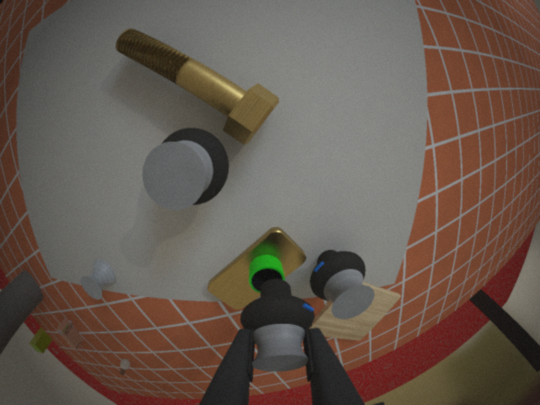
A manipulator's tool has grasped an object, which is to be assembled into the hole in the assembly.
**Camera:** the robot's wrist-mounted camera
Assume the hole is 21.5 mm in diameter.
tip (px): (275, 288)
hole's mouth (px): (267, 280)
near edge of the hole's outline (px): (265, 269)
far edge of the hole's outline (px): (268, 291)
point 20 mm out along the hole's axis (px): (269, 299)
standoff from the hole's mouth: 8.8 mm
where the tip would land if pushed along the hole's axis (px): (274, 280)
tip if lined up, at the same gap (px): (268, 288)

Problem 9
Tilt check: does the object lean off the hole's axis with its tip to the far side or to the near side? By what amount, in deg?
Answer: 10 deg to the near side

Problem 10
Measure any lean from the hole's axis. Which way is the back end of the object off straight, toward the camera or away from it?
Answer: Away from the camera, by 10°.

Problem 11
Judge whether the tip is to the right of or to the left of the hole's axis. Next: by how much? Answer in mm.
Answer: 5.1 mm right

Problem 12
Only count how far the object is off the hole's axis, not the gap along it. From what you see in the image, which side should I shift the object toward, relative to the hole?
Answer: The left

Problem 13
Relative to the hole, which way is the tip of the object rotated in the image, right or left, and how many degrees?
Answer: Right, 4 degrees

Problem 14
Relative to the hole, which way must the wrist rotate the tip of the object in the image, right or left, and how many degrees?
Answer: Left, 4 degrees
